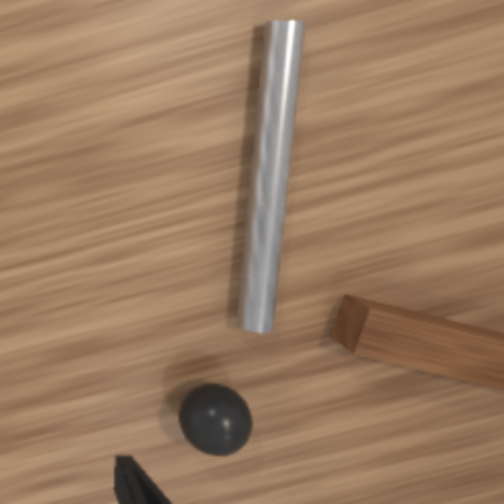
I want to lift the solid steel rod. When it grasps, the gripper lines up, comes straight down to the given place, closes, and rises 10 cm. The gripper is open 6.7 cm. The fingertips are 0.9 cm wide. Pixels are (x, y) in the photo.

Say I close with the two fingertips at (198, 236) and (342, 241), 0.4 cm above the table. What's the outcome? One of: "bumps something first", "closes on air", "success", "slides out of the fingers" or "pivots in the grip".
success
